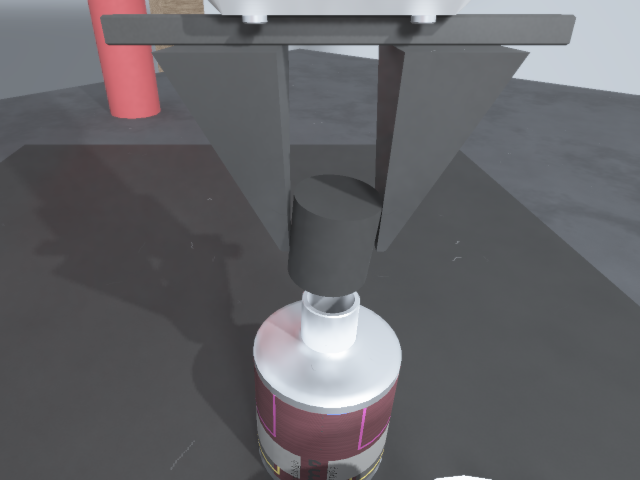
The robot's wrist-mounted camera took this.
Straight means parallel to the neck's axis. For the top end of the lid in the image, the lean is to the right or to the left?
right
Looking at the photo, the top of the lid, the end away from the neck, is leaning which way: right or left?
right
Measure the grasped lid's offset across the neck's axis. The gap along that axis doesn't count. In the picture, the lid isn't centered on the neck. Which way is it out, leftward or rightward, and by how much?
Leftward, 1.7 mm
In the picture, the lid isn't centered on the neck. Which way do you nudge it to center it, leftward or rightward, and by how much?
Rightward, 1.7 mm
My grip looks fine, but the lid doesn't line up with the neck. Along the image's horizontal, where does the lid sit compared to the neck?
To the left of it.
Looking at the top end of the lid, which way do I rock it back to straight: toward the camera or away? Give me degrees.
Away from the camera, 4°
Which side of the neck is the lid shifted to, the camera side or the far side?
The camera side, 1.3 mm.
